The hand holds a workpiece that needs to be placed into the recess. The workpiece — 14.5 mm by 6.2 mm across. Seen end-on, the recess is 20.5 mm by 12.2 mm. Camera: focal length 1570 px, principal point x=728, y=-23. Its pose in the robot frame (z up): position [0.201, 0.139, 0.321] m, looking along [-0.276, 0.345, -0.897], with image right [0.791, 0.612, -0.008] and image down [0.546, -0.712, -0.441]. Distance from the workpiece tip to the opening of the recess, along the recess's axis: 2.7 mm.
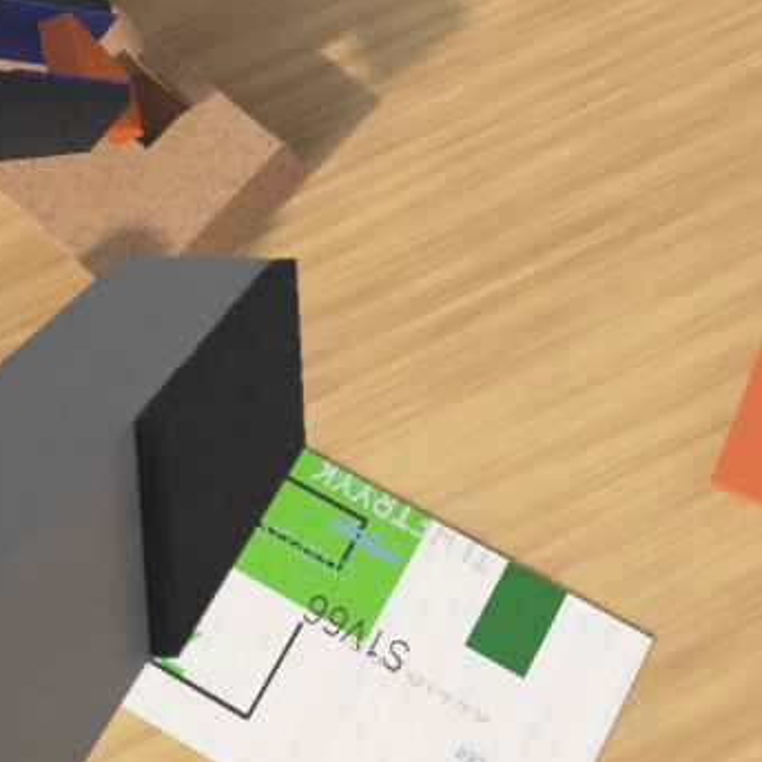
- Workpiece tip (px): x=122, y=110
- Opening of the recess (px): x=135, y=96
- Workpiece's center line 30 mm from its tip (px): x=60, y=49
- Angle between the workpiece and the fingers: 40.1°
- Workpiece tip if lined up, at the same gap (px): x=130, y=91
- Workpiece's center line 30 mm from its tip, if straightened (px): x=65, y=51
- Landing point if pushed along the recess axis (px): x=126, y=115

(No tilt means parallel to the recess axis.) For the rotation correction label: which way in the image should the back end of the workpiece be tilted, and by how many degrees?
Right, 2.0°

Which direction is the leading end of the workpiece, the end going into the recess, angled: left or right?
right

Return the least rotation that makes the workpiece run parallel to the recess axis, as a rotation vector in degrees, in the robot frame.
[-1, 2, 0]

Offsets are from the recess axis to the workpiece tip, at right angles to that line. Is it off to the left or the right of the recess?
left

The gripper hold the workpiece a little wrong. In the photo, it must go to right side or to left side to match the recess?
Right side

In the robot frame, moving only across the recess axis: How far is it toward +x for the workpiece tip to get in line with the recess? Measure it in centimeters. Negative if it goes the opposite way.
-0.17

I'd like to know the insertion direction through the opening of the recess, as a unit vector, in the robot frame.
[0.00, 0.00, -1.00]

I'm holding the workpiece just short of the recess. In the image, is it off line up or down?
down

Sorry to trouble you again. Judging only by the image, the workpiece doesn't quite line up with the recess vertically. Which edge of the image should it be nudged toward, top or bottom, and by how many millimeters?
Top, 4.1 mm

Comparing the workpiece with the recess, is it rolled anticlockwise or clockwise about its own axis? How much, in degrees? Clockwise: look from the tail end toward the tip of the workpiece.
Clockwise, 30.0°

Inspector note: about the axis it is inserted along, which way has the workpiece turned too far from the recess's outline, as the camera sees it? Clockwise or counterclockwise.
clockwise
